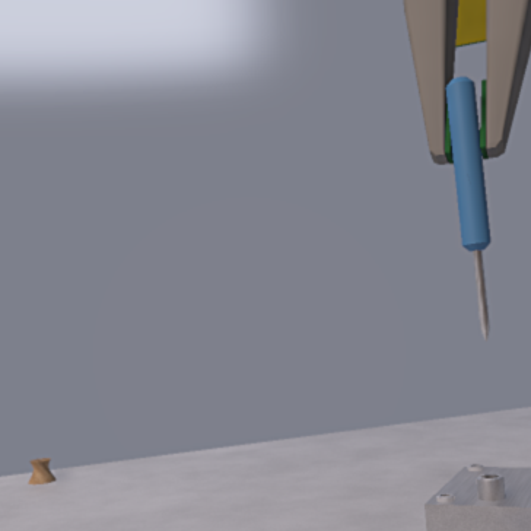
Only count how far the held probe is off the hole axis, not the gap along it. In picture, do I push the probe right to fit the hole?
No

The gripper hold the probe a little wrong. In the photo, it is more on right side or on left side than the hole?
Right side

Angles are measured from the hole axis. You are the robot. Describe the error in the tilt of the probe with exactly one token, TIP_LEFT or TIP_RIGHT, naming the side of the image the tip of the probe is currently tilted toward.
TIP_RIGHT

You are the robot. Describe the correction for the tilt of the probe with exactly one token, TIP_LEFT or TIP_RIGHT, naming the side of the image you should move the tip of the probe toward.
TIP_LEFT

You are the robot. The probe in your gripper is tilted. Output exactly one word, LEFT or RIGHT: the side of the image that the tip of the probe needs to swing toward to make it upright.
LEFT
